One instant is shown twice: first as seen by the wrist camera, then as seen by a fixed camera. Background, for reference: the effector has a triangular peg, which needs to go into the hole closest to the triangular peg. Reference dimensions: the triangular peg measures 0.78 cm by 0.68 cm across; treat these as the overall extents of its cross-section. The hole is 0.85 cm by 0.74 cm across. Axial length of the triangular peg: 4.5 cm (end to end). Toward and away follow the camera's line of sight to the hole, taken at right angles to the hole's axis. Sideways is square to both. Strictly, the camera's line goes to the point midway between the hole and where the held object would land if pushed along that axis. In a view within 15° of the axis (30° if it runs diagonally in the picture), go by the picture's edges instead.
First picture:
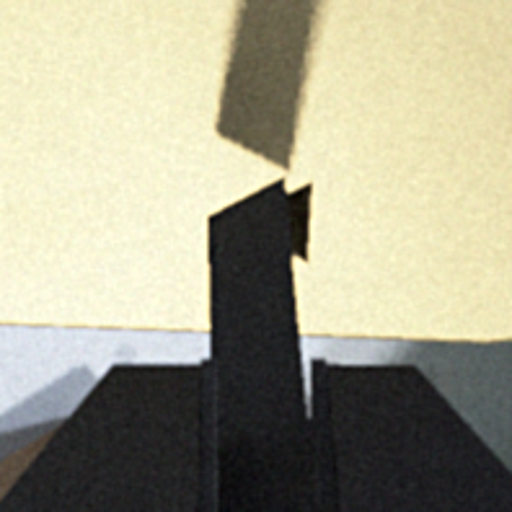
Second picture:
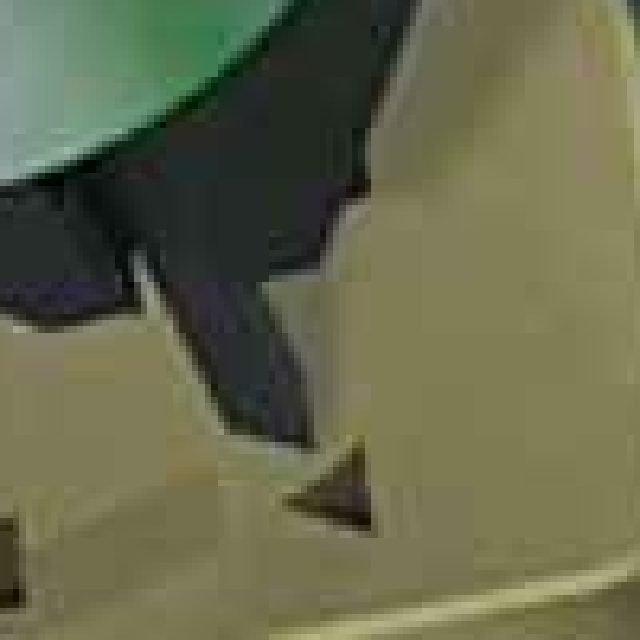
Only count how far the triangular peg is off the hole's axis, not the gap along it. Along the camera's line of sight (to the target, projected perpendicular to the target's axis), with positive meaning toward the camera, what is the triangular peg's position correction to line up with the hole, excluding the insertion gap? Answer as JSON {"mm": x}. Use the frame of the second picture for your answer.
{"mm": 4.8}

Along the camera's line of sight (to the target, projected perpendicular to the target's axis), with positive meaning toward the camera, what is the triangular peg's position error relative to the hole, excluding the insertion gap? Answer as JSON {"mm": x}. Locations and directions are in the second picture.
{"mm": -4.8}

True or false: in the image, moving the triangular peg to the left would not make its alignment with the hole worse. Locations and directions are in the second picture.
False

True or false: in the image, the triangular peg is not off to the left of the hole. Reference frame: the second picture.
False

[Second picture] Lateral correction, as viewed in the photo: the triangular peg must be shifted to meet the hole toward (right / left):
Right
